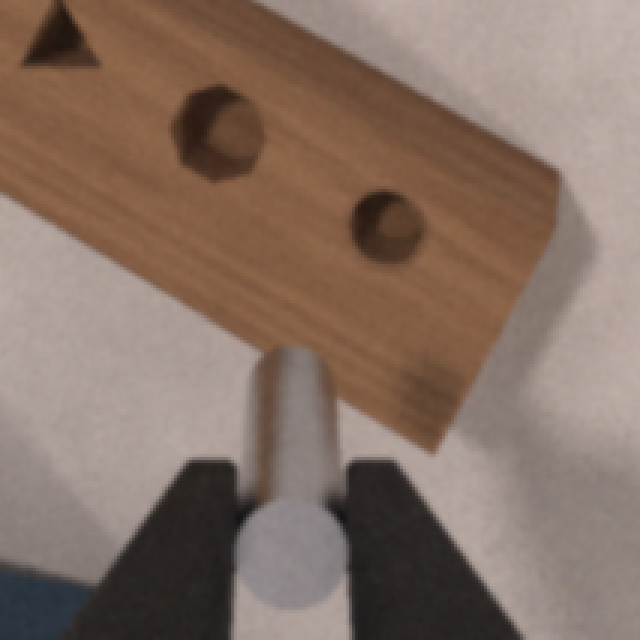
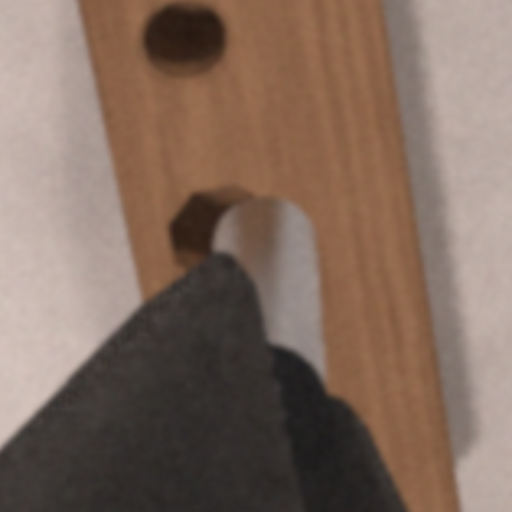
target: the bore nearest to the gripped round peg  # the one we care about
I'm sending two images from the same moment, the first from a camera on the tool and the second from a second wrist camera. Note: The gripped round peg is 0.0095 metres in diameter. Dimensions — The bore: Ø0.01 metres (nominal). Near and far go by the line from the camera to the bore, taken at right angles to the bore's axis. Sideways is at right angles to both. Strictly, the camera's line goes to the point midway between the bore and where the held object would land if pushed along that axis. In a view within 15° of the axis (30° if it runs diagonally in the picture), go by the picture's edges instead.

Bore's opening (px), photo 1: (384, 230)
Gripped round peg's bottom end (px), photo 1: (291, 390)
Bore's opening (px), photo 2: (185, 43)
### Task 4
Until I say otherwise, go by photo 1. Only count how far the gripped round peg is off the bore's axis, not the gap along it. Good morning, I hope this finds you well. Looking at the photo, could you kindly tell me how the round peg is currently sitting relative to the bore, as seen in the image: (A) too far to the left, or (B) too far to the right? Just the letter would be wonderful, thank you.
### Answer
A
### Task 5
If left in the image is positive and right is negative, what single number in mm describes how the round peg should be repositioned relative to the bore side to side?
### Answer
-2 mm
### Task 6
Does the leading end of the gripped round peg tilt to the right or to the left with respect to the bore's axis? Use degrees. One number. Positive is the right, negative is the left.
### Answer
-10
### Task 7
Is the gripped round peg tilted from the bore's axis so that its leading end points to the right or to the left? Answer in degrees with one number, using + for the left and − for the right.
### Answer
10
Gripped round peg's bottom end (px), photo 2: (265, 245)
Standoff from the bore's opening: 45 mm
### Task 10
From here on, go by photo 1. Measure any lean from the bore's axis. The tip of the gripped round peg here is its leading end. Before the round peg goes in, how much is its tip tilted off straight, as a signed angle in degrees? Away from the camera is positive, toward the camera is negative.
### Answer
+5°
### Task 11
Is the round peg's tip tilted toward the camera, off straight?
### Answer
No.
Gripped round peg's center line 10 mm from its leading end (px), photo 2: (264, 287)
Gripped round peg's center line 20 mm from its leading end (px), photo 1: (291, 484)
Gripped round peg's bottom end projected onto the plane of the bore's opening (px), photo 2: (221, 52)
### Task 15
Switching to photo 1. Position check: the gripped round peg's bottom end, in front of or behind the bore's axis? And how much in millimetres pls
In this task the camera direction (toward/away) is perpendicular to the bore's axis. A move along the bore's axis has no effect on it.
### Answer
Behind, 4 mm
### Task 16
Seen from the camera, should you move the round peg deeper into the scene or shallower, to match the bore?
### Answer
Shallower
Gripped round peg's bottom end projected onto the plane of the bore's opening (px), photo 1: (358, 247)
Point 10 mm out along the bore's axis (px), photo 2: (192, 78)
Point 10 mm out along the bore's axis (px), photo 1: (373, 255)
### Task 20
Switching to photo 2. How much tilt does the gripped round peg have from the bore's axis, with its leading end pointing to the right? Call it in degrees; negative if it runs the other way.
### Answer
5
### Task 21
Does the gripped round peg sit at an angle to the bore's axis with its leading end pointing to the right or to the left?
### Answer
Right
